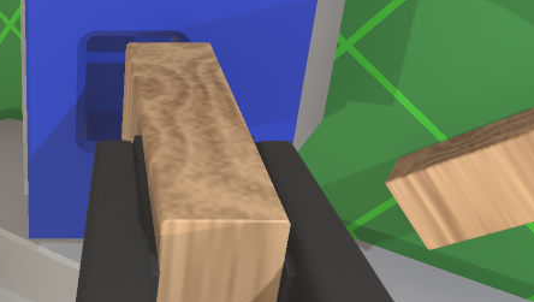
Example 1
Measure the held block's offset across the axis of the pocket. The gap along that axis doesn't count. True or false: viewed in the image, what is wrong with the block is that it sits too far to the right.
True
